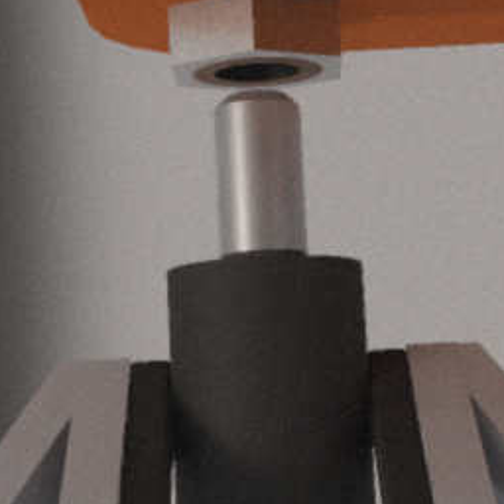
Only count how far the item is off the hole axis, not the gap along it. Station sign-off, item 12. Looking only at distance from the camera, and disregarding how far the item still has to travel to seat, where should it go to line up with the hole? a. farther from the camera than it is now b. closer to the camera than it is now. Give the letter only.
a
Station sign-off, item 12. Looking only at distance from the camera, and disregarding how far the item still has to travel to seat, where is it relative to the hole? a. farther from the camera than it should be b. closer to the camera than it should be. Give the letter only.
b
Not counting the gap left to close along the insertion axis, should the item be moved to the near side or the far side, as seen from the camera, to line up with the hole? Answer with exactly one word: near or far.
far
